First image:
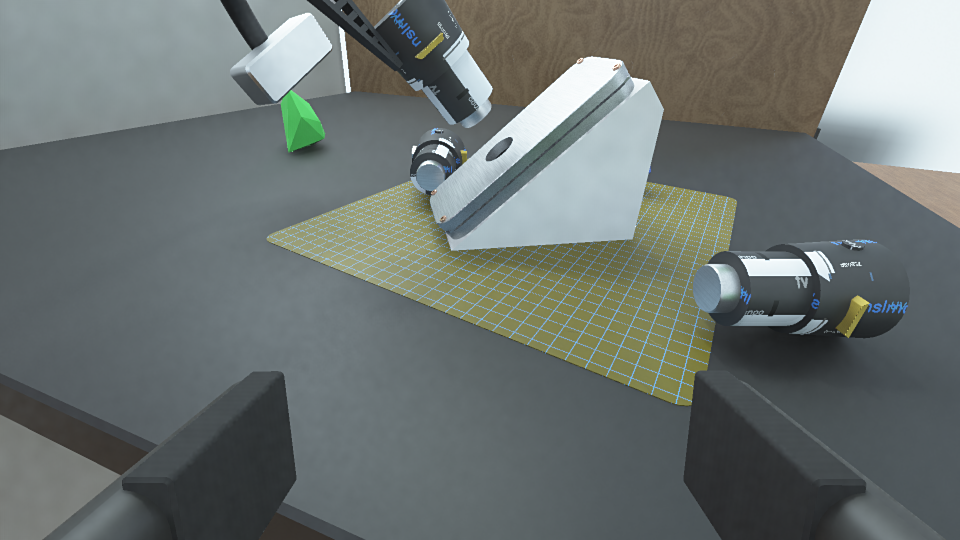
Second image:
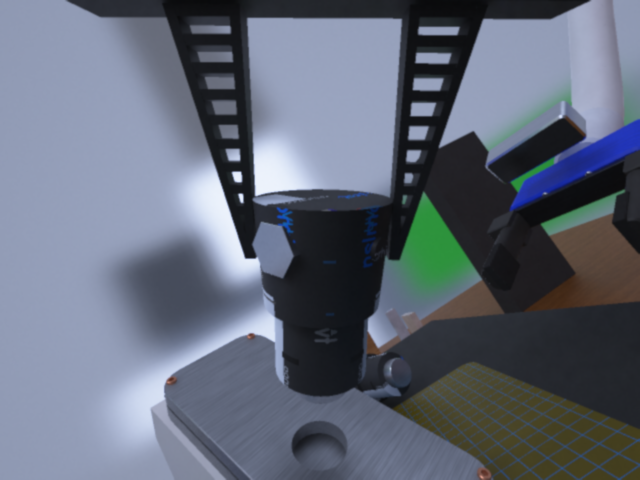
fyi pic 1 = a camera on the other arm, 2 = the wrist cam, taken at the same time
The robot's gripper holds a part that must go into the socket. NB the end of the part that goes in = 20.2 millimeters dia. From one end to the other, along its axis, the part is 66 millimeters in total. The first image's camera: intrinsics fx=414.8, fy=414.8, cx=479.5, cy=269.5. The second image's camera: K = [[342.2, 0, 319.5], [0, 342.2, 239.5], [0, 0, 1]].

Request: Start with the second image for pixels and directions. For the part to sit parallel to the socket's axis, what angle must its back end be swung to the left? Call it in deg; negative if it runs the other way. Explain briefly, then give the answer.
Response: Tip at (320,384)
50 mm back along its center line: (322,248)
If it were straight, that would be at (321,251)
The difference has a component of 0.5 px to the right
At about 3.22 px/mm, that's 0.5 / 3.22 = 0.2 mm
Its back end leans asin(0.2 / 50) = 0° that way
Answer: 0

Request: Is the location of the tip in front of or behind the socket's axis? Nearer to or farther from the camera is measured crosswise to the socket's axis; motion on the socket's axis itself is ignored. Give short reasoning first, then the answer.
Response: The second image: tip at (320,384), socket at (319,443)
The first image: tip at (477,116), socket at (498,149)
Let g be the gap along the axis, d the offset away from the second image's camera, and s the offset to the right in the second image
s ≈ 0.1 mm
In the second image it looks 18.1 mm out along the axis: 0.65 g + 0.76 d = 18.1
In the first image it looks 21.7 mm out along the axis: 0.94 g - 0.25 d - 0.23 s = 21.7
Solving: g = 24.0 mm, d = 3.3 mm
Answer: Behind

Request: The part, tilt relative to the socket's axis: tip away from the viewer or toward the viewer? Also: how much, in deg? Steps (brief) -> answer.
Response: If it were straight, the part would be seen about 49° from end-on
It's seen about 52° from end-on
Its back end leans 52 - 49 = 3° away from the viewer, so its tip points toward the viewer
Answer: Toward, 3 deg

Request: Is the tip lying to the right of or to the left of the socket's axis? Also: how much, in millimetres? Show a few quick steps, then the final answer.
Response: Tip at (320,384), socket at (319,443)
Gap along the axis ≈ 24.0 mm
Pushed straight in, it lands at (320,435)
Its miss has a component of 0.4 px to the right
Scale that way ≈ 2.69 px/mm
Offset = 0.4 / 2.69 = 0.1 mm
Answer: Right, 0.1 mm

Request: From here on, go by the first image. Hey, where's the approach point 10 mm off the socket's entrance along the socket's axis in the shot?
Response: (488,136)

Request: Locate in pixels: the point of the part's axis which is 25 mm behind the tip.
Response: (450,78)

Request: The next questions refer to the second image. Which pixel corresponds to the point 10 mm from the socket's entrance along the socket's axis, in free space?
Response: (319,422)

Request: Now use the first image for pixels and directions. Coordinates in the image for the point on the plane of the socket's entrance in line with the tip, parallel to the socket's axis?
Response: (502,148)

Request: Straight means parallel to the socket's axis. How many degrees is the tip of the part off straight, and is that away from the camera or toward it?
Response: 2°, away from the camera
